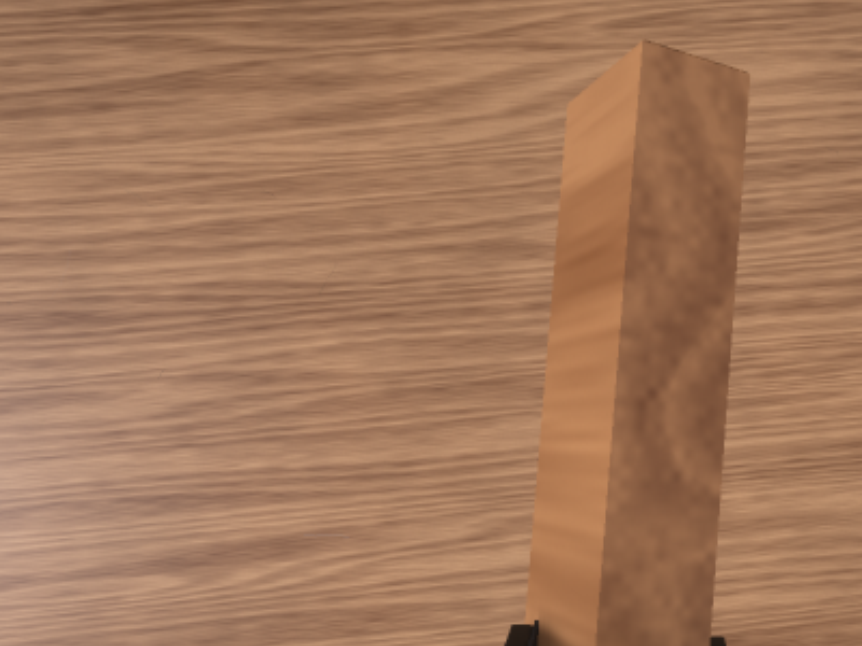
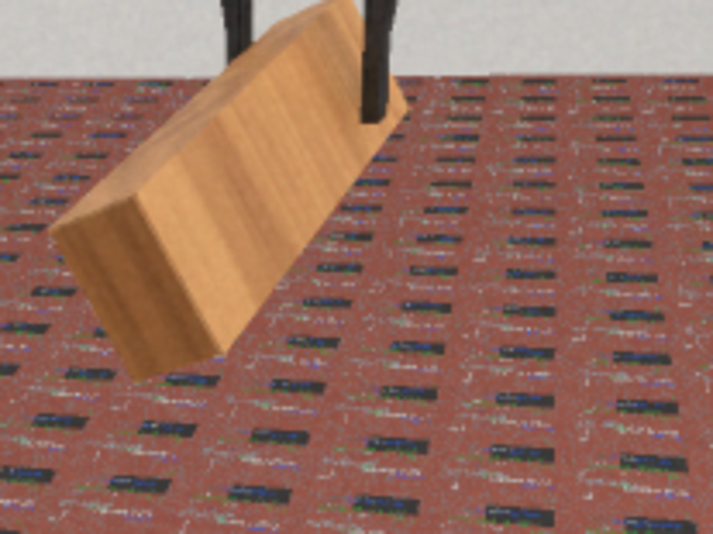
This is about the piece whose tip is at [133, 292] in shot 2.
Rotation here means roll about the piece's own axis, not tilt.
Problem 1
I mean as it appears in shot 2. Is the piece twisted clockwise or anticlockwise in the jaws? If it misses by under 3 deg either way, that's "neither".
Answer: Anticlockwise
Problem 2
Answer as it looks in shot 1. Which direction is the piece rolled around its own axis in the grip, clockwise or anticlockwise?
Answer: Clockwise
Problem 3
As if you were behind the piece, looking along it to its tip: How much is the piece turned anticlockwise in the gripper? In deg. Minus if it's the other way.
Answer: -25
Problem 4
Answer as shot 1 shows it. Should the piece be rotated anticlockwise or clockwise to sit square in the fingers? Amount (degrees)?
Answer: Anticlockwise, 25 deg
